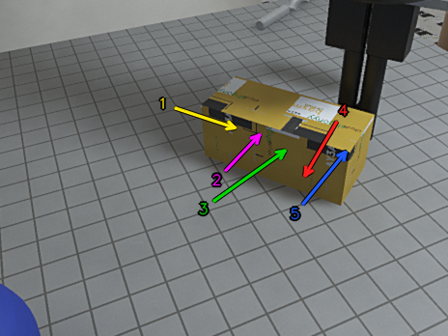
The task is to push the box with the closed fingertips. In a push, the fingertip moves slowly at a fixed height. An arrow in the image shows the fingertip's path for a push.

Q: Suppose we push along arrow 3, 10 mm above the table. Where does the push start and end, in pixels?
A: From (214, 200) to (284, 150)

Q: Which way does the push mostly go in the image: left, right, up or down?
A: right

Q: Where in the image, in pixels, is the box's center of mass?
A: (284, 136)

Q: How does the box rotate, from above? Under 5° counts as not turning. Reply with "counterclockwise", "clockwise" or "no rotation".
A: no rotation
